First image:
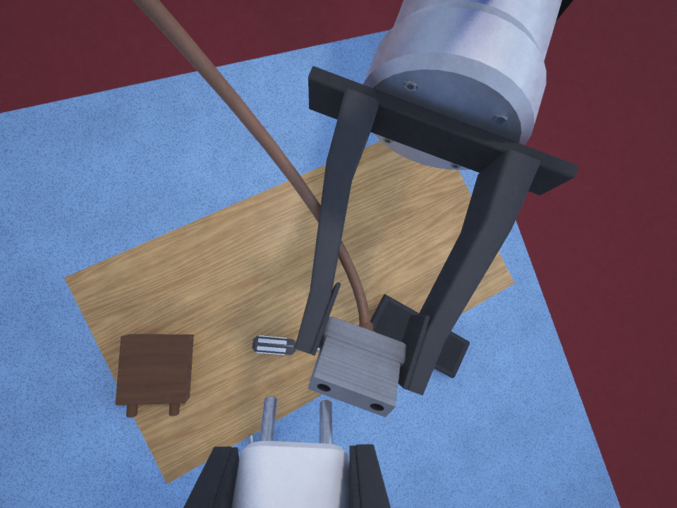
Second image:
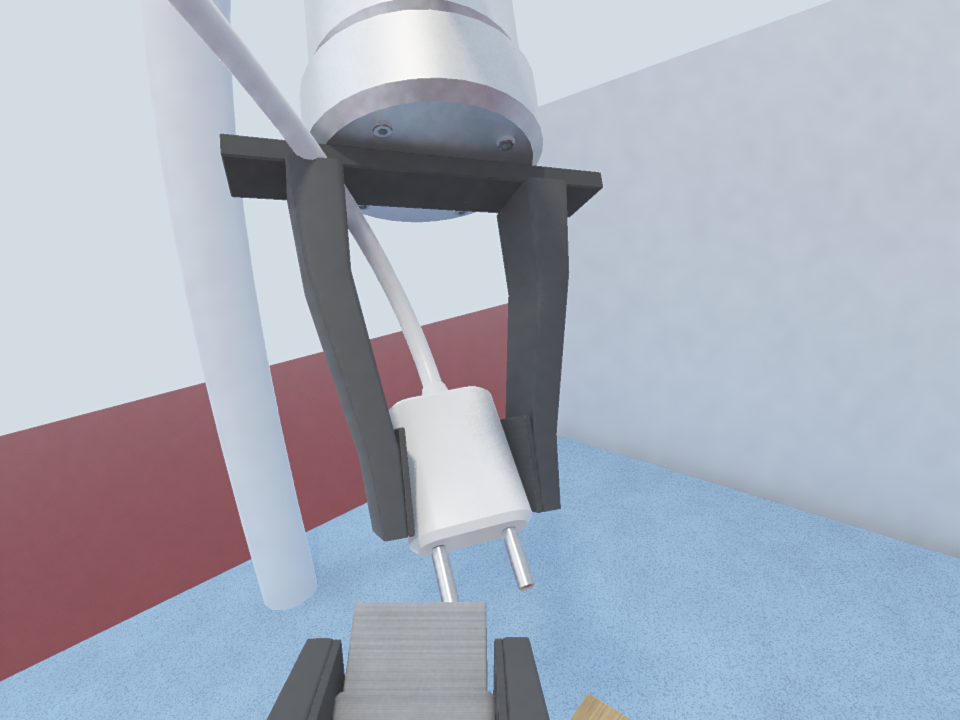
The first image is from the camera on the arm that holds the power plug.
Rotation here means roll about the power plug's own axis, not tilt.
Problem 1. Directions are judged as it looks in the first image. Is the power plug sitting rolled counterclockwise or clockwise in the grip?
clockwise
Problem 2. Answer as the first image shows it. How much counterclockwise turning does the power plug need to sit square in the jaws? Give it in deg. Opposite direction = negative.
+12
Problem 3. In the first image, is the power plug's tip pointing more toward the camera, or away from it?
away
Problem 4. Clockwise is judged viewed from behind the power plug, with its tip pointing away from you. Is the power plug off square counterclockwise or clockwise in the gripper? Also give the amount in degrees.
clockwise, 12 deg
